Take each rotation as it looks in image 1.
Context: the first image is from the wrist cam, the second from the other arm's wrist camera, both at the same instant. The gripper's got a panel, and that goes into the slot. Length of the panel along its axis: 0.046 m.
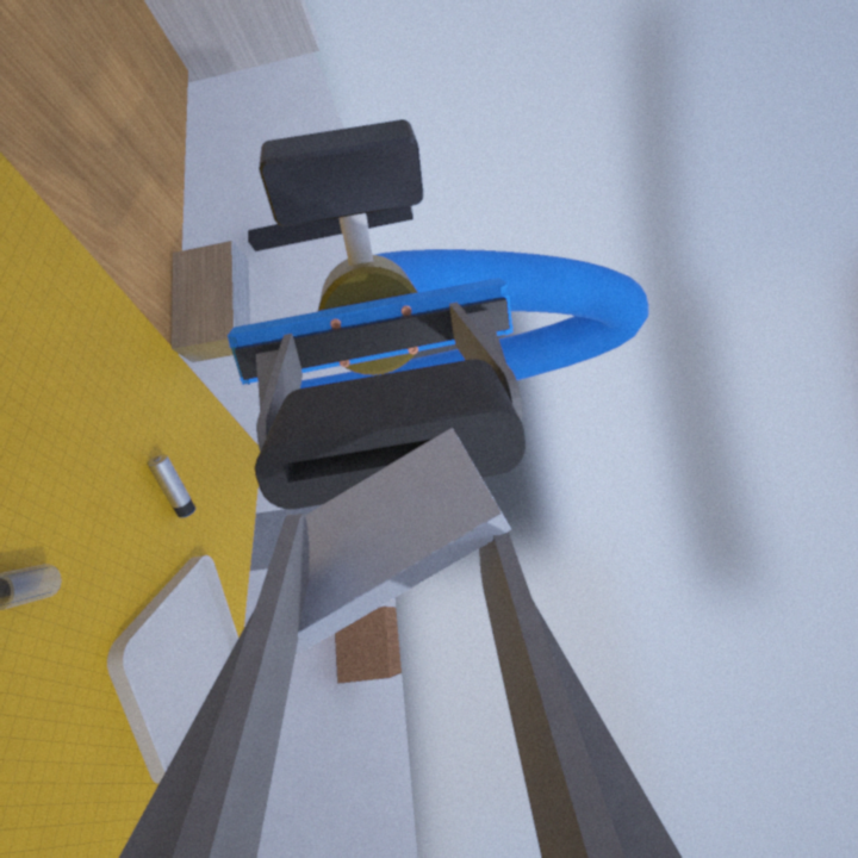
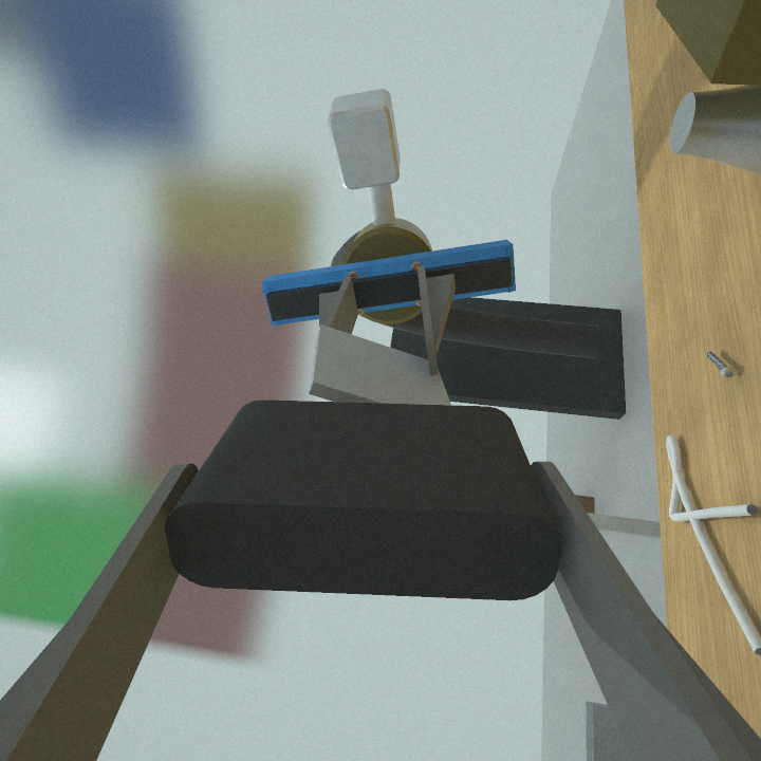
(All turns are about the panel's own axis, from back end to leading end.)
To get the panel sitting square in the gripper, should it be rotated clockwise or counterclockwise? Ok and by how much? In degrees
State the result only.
clockwise, 30.2°
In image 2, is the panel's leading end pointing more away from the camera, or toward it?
toward
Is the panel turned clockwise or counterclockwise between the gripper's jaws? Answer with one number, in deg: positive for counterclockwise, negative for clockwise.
+30.2
